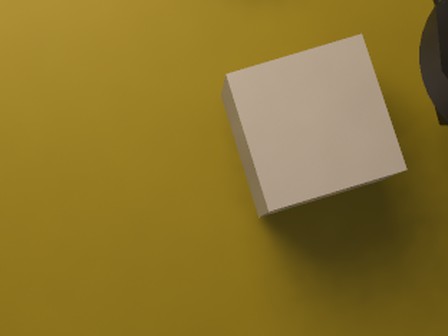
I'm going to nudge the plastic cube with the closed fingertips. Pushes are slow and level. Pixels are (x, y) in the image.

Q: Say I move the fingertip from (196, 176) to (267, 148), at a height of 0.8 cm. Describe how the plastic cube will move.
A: It slides along with almost no turn.

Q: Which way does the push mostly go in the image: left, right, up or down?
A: right
